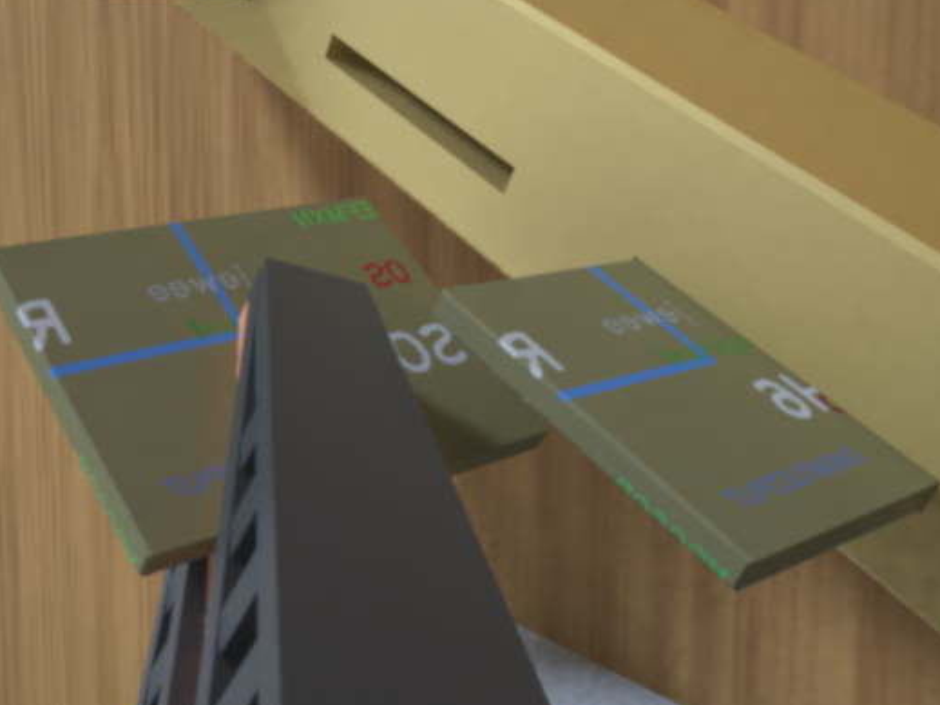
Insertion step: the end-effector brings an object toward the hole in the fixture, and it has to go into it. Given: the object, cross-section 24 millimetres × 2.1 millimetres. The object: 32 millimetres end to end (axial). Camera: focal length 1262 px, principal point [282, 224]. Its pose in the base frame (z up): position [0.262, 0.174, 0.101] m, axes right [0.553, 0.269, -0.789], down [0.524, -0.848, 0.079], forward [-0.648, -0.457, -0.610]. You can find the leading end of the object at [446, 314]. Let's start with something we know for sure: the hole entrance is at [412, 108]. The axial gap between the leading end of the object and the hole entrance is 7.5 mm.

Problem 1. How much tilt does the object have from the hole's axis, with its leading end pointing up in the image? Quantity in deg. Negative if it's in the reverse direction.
2

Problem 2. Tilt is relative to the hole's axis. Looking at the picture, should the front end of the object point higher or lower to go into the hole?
lower

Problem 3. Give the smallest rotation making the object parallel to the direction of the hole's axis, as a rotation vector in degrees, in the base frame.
[-3, 0, 0]

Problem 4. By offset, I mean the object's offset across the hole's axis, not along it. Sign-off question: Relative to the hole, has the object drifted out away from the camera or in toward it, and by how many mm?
In toward the camera, 9.3 mm

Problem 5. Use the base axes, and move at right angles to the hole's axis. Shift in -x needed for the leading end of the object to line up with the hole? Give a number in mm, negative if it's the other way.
17.0

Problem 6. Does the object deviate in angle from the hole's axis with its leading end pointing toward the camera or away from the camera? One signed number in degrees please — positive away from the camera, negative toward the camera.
-2

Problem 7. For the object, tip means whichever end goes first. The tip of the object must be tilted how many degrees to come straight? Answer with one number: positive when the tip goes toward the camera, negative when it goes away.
-2°

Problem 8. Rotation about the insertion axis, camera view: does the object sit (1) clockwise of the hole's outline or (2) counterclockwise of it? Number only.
1

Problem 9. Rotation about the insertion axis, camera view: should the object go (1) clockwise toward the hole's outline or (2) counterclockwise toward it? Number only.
2

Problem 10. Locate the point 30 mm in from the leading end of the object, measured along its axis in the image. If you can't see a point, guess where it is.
[85, 394]

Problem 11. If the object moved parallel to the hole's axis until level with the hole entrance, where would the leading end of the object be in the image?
[514, 302]
